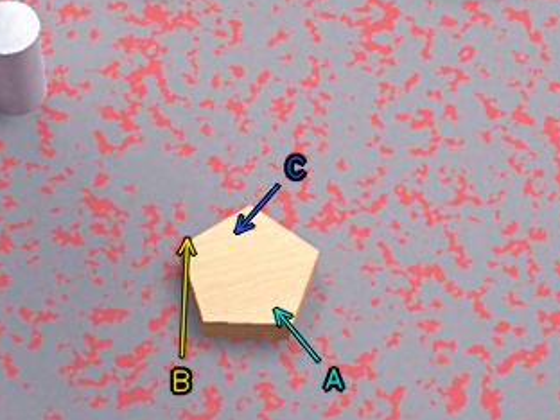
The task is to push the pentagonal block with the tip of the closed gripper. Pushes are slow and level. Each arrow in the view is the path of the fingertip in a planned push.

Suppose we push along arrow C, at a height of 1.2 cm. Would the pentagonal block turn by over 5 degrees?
Yes
